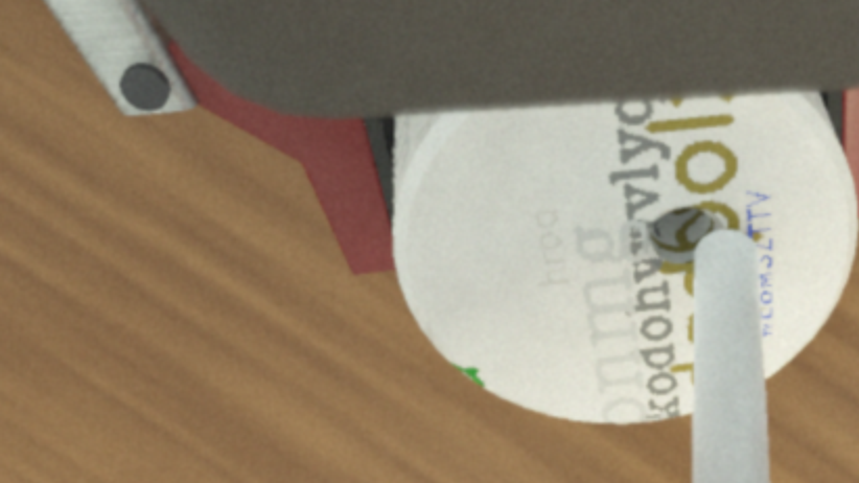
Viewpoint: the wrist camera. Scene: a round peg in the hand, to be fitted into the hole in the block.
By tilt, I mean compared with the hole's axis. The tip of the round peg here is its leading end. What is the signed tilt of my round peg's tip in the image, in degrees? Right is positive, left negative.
9°
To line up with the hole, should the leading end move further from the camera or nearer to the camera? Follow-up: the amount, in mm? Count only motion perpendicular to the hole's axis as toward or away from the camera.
nearer, 2.0 mm
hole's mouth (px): [685, 240]
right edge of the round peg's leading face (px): [758, 251]
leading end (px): [726, 256]
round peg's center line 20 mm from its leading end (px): [729, 379]
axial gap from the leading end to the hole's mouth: 2.0 mm
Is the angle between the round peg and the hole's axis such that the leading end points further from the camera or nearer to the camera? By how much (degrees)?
further, 1°
